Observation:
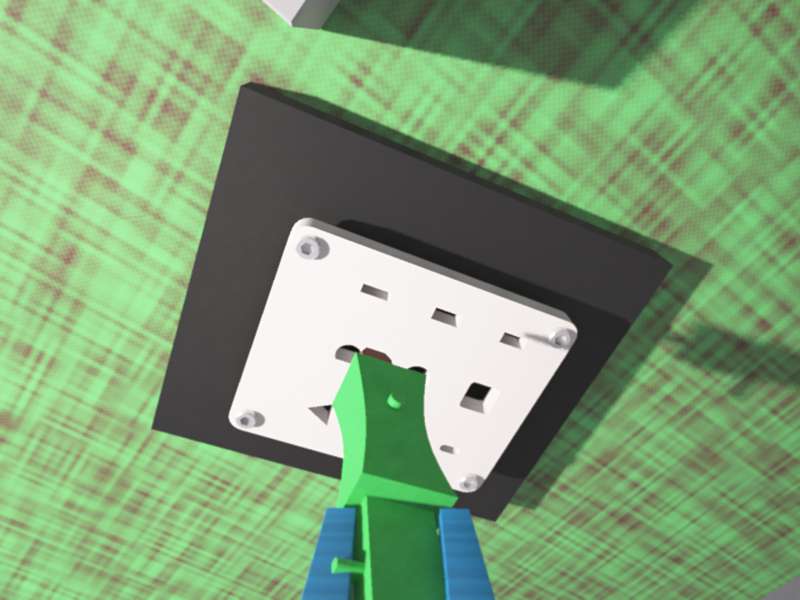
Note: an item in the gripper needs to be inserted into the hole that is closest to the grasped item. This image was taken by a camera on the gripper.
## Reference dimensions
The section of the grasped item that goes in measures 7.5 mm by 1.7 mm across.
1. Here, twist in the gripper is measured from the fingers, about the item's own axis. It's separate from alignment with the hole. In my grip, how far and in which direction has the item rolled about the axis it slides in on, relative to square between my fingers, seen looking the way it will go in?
23° clockwise

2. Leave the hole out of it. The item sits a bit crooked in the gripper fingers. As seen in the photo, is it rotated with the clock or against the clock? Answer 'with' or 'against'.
with

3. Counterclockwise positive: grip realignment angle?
+23°

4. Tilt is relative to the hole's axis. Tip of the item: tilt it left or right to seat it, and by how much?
Right by 3°

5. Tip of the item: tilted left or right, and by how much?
Left by 3°

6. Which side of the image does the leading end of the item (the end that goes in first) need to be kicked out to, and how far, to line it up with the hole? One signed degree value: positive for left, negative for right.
-3°

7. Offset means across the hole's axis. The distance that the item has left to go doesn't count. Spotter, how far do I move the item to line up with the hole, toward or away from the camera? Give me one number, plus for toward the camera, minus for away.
+1.4 mm

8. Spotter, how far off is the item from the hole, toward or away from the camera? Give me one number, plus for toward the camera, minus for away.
-1.4 mm

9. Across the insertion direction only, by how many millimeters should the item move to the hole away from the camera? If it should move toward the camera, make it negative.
-1.4 mm
